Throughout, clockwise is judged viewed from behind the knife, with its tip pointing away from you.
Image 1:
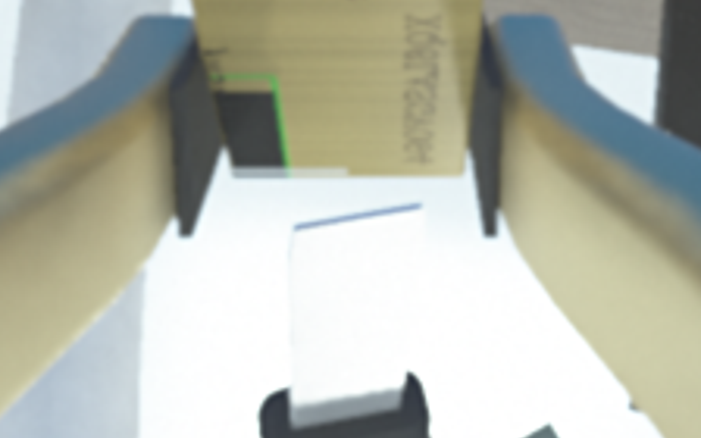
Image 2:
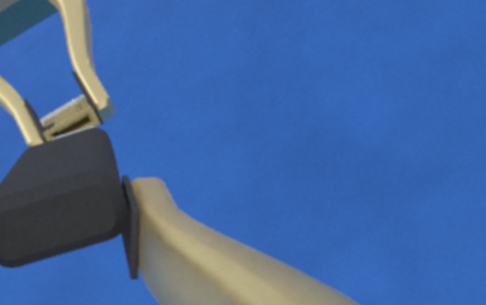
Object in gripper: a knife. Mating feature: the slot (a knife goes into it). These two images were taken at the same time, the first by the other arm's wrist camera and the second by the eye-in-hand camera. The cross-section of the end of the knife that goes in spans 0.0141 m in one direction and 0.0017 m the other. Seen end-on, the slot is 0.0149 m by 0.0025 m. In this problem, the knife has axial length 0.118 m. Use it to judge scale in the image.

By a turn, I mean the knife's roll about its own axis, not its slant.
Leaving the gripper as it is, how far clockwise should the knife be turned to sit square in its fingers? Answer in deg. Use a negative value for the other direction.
+17
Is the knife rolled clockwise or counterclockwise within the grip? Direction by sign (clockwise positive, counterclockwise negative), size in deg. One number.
-17
